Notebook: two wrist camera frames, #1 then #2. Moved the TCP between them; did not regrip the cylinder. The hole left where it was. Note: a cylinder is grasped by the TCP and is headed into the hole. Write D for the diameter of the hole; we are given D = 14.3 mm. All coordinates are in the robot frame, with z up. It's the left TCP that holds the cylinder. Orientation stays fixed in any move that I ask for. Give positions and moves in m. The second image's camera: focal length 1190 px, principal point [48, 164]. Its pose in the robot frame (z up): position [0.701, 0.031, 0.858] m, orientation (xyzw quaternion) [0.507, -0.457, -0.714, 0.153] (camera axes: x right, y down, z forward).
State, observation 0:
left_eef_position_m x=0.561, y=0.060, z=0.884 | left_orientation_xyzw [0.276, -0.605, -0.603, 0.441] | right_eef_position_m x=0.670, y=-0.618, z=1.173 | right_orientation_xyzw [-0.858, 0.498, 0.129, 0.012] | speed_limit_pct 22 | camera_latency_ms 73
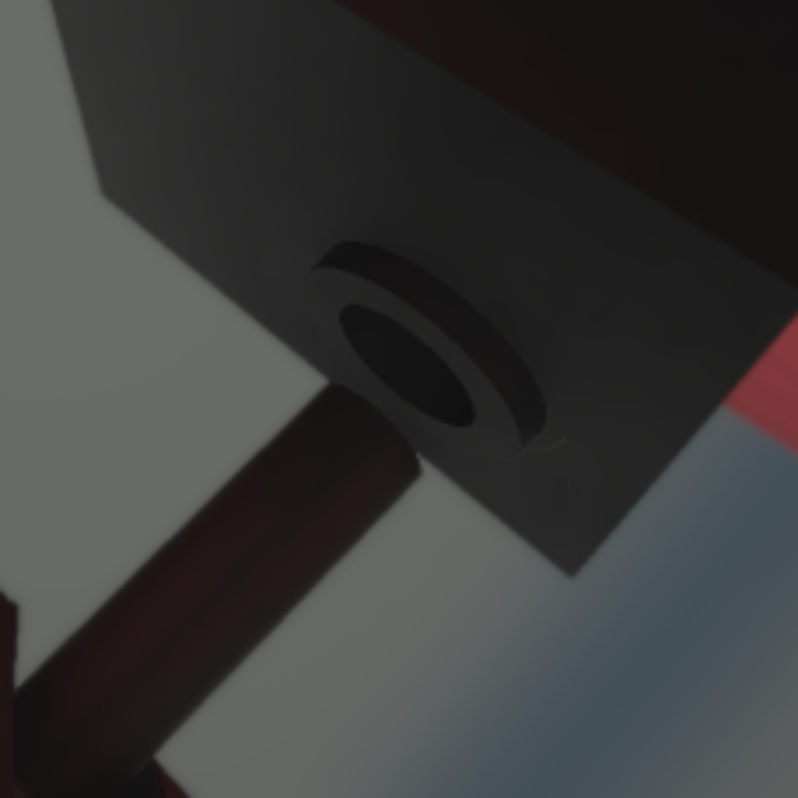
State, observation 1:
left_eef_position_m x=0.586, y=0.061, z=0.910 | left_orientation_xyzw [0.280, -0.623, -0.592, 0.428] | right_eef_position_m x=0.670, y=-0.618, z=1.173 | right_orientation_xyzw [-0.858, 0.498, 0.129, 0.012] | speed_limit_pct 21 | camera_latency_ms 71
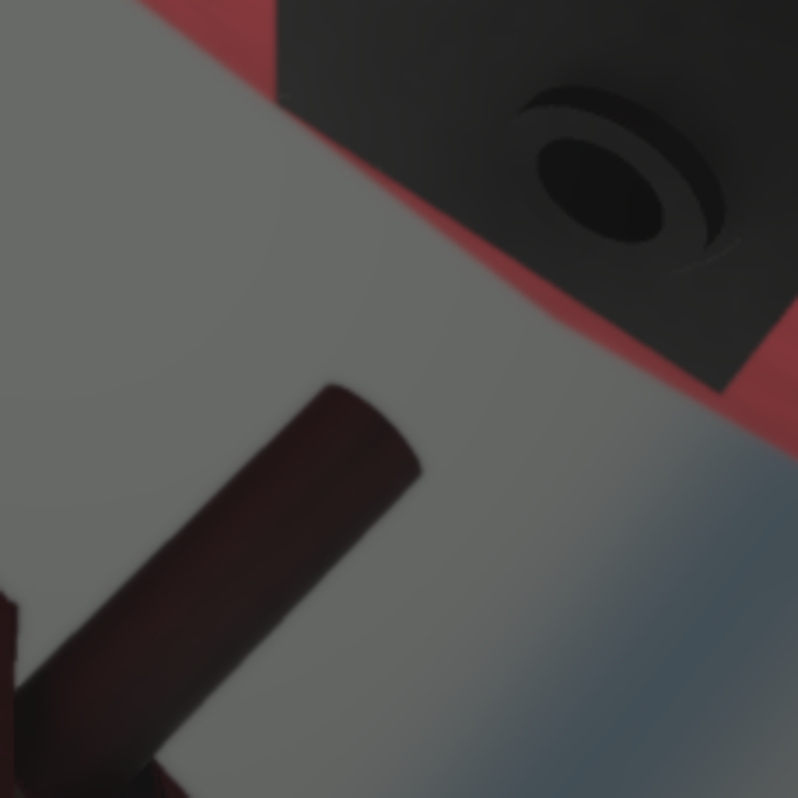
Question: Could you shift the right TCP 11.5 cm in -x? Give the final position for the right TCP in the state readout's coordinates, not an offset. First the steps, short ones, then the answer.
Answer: Now at x=0.670, y=-0.618, z=1.173
Move by x=-0.115, y=0.000, z=0.000
x: 0.670 - 0.115 = 0.555
y: -0.618 + 0.000 = -0.618
z: 1.173 + 0.000 = 1.173
=> x=0.555, y=-0.618, z=1.173
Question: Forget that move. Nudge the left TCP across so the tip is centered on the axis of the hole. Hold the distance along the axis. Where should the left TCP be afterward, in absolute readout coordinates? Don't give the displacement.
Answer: x=0.591, y=0.059, z=0.907
